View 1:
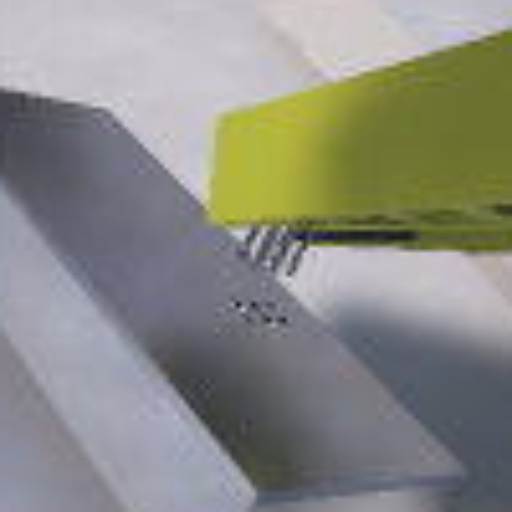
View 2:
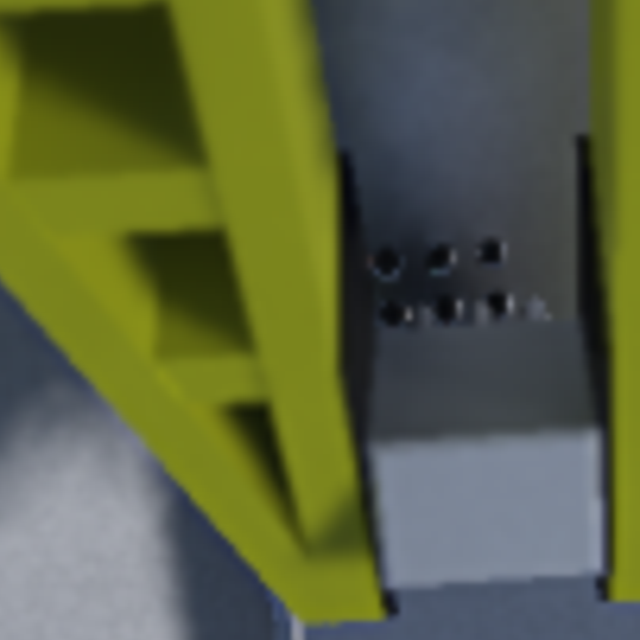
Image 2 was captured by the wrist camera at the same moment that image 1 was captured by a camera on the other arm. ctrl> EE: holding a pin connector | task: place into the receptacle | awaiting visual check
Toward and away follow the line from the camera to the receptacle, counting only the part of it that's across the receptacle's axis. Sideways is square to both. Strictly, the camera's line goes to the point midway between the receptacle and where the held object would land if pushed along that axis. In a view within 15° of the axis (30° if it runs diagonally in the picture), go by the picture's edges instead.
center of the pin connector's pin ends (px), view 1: [265, 265]
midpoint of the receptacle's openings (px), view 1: [260, 312]
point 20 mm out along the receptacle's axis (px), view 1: [352, 146]
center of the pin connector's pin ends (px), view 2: [481, 338]
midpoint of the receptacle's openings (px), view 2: [442, 284]
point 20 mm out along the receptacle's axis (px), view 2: [469, 416]
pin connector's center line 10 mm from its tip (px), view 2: [485, 428]
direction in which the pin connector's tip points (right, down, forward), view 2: [-0.06, -0.50, 0.86]
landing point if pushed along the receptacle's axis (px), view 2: [474, 310]
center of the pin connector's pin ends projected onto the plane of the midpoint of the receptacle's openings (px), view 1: [243, 304]

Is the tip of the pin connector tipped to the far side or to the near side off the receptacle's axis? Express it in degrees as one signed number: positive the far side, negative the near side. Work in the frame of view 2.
-5

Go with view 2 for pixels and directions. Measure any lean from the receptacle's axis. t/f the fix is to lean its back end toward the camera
true

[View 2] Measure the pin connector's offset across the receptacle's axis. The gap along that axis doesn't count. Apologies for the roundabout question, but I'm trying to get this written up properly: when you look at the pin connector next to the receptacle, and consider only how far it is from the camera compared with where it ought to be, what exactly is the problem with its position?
It's too far from the camera

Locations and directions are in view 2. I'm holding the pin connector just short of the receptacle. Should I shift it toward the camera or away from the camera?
I should shift it toward the camera.
